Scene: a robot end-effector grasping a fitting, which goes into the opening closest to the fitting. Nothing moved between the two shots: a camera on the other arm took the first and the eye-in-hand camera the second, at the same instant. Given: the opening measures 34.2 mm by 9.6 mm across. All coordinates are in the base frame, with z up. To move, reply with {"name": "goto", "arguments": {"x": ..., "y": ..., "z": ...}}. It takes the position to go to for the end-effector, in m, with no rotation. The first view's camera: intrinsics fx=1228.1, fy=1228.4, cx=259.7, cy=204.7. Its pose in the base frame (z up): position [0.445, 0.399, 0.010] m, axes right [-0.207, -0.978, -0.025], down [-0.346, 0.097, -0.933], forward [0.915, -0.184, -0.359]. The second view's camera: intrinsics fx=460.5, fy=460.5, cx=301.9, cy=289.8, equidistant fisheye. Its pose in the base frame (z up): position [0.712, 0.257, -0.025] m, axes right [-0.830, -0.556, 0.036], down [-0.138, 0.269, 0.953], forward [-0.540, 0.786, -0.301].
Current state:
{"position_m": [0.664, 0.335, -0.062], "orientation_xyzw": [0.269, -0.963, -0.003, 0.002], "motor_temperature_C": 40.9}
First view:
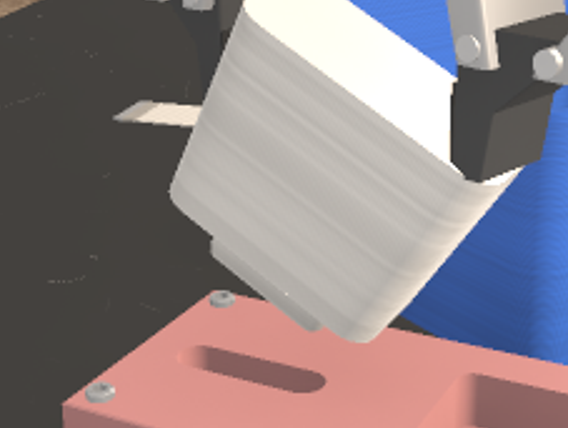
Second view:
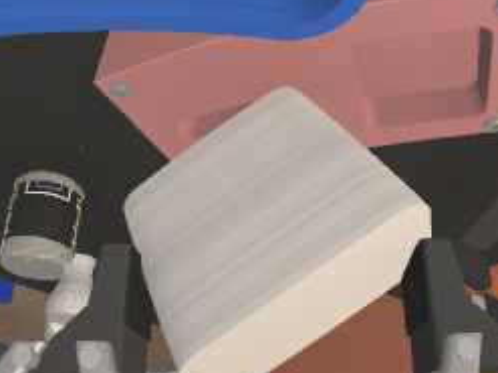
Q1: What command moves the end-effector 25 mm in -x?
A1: {"name": "goto", "arguments": {"x": 0.639, "y": 0.335, "z": -0.062}}
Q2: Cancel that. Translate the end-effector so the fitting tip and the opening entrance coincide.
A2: {"name": "goto", "arguments": {"x": 0.657, "y": 0.340, "z": -0.077}}
